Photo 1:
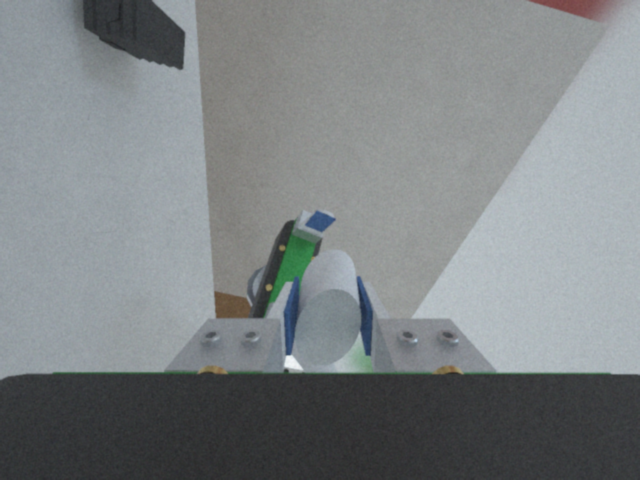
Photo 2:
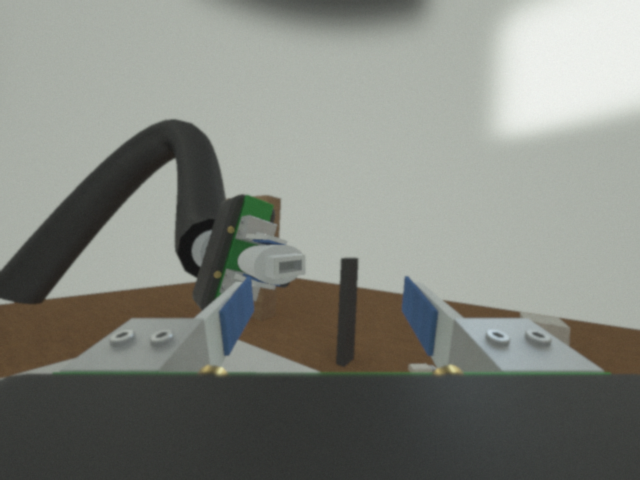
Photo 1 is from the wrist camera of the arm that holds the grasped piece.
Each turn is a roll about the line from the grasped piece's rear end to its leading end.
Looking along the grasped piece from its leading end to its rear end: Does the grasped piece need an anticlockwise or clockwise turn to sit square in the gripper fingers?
clockwise
